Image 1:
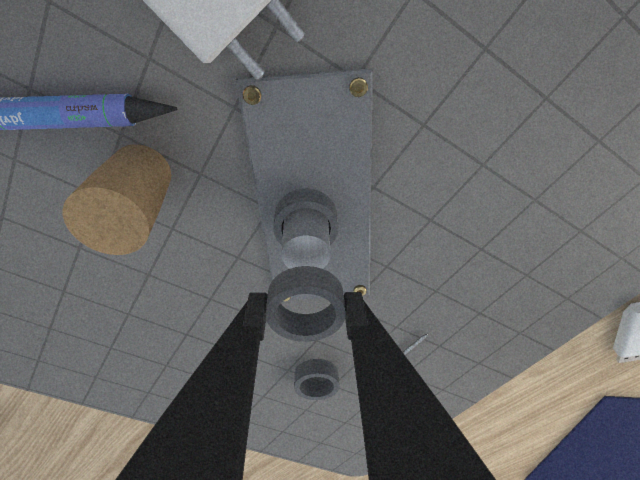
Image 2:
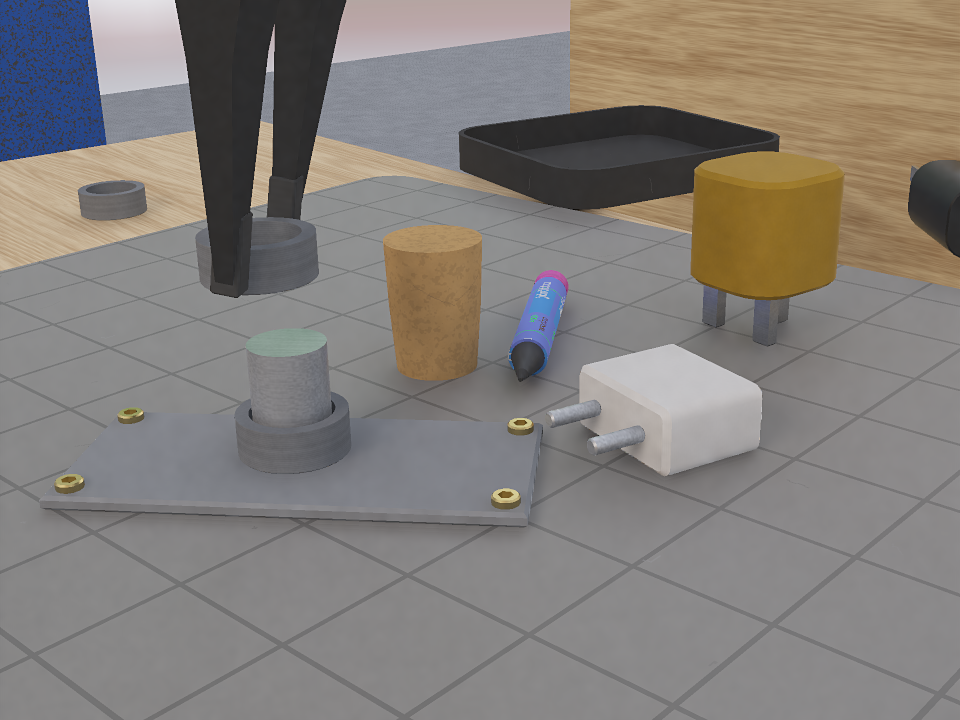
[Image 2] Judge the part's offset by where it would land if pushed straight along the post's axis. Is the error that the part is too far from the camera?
Yes
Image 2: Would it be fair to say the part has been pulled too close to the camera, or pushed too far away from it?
pushed
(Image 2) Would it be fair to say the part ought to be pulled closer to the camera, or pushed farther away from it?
pulled
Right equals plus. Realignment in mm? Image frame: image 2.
5 mm
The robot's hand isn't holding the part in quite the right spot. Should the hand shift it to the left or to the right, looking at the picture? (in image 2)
It should shift it to the right.
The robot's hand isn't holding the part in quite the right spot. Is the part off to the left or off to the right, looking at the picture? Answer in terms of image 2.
It's off to the left.
